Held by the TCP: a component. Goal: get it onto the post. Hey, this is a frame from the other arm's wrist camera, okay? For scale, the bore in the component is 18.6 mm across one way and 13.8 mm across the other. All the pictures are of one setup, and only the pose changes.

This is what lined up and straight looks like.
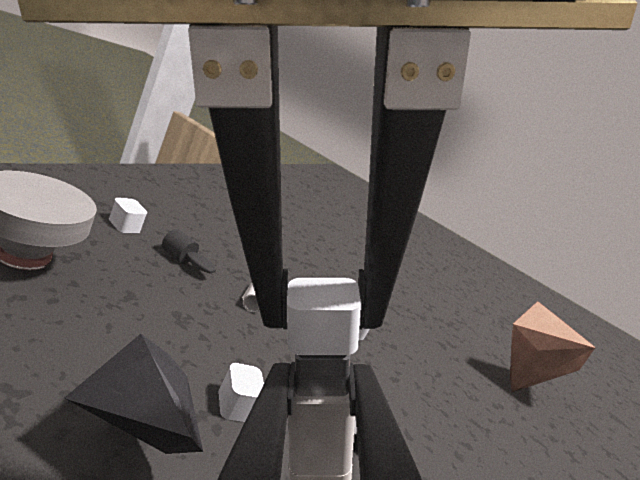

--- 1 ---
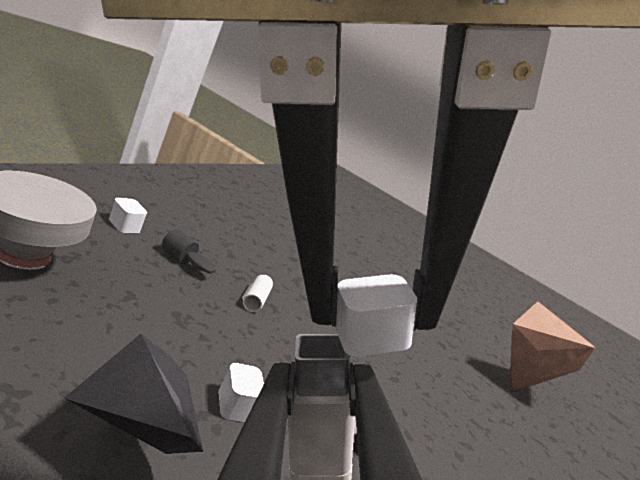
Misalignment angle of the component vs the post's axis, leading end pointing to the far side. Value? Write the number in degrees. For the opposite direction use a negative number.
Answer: 0
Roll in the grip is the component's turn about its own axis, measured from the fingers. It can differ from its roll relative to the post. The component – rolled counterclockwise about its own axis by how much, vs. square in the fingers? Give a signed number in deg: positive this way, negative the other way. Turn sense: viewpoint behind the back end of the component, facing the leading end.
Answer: +16
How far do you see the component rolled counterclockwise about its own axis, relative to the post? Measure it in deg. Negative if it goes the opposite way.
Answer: +12
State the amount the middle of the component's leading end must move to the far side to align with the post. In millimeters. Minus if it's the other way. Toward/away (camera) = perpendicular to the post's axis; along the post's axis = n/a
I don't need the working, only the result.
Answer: -1.4
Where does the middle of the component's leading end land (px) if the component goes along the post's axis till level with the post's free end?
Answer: [372, 346]

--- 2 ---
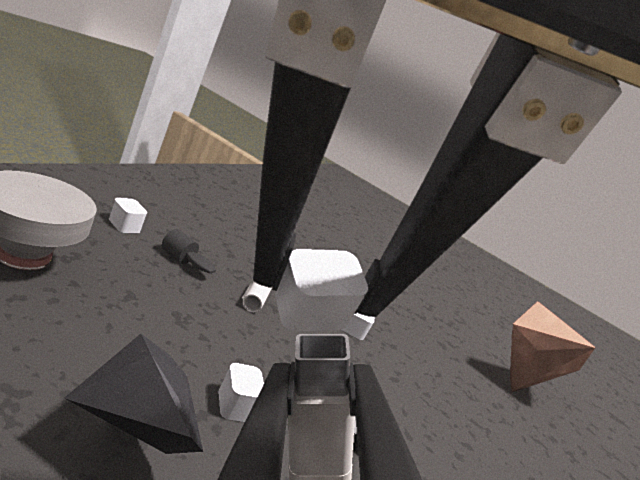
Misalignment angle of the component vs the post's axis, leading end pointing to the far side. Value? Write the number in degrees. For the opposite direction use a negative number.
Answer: +15
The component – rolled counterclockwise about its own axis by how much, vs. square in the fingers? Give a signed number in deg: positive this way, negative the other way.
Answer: +21
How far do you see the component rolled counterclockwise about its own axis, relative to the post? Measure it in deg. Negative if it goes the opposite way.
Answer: +17
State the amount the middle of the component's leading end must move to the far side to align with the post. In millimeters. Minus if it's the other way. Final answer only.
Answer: -0.2
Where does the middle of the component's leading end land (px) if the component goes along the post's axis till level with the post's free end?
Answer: [311, 345]

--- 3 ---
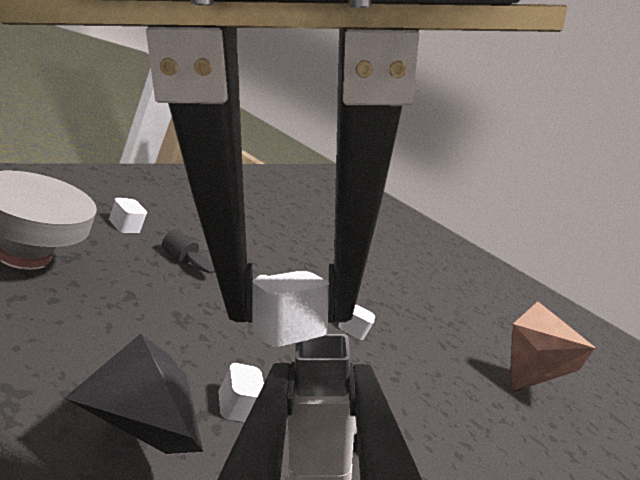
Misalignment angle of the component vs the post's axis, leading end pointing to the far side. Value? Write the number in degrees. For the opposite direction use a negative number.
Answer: -14
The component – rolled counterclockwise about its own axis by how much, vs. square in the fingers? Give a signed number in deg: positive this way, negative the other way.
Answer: +32
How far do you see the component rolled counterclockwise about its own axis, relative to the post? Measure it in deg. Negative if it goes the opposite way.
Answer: +32
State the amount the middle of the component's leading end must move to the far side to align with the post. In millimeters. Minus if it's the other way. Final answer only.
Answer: -4.2
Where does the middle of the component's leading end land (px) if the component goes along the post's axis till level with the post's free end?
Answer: [290, 338]

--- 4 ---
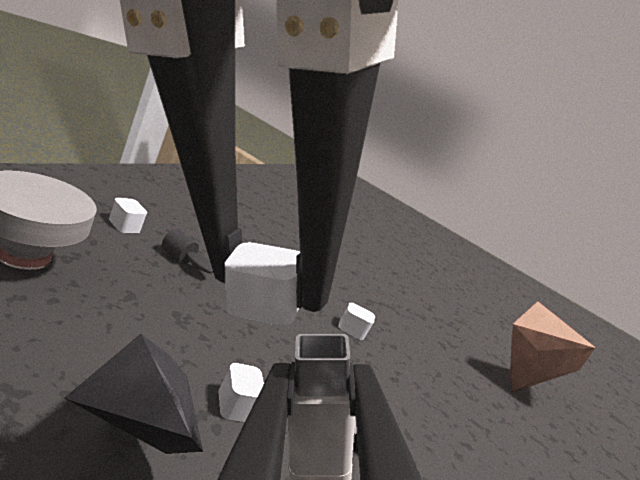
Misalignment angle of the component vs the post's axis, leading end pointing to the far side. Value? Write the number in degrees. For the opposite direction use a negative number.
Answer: +2
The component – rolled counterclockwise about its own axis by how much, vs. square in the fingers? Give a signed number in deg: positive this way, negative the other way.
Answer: +15
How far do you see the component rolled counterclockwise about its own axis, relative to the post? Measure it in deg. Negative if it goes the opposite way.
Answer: -13
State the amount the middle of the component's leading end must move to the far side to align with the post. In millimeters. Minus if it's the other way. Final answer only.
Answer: -5.9
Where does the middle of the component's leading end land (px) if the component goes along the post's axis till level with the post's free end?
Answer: [266, 336]

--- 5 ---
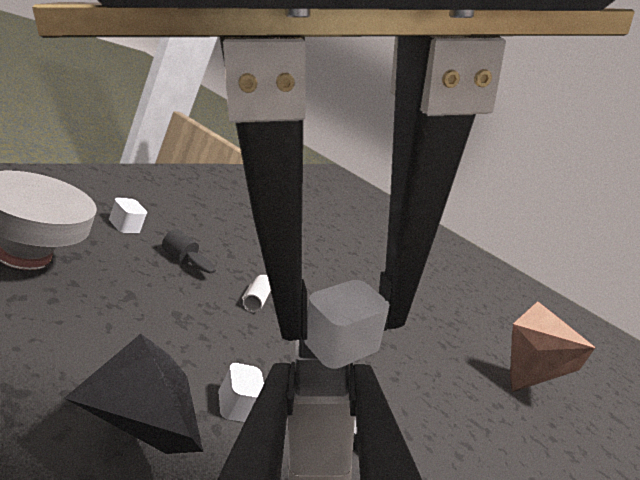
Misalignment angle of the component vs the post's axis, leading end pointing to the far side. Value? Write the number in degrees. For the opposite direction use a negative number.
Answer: +2
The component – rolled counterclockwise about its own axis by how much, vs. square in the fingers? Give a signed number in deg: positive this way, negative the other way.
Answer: +23
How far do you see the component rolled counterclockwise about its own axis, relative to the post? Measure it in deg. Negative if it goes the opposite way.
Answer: +34
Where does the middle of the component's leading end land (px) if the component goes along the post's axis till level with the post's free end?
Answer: [341, 347]

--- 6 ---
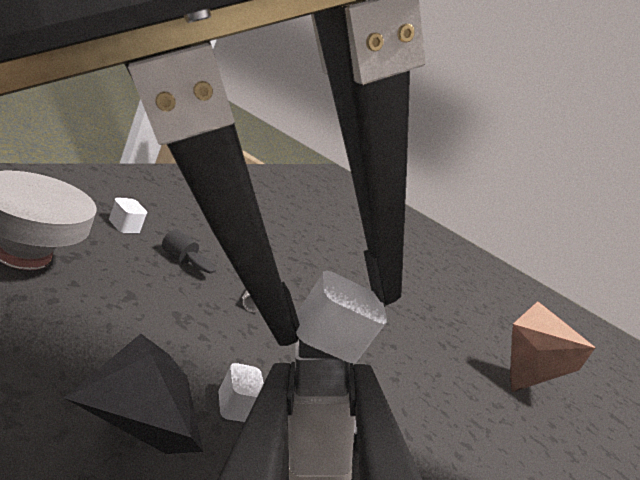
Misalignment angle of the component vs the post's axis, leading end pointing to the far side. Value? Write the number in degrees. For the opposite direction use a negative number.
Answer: -3
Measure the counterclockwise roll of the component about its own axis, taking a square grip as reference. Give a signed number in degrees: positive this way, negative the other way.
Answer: -24
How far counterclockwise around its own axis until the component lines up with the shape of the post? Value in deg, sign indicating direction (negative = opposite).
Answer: 0
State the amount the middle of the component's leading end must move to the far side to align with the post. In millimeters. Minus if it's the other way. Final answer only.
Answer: +1.4
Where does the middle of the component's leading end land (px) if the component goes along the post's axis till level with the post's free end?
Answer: [326, 349]
